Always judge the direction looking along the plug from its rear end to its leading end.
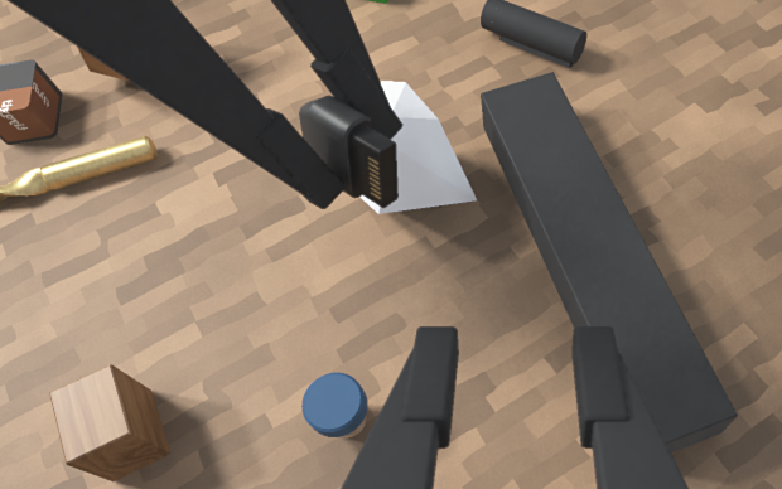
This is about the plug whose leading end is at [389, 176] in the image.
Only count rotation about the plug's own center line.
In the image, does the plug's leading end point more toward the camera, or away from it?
toward
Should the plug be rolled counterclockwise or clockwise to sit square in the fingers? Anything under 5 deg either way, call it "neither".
clockwise
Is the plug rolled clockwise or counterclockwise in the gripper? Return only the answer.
counterclockwise
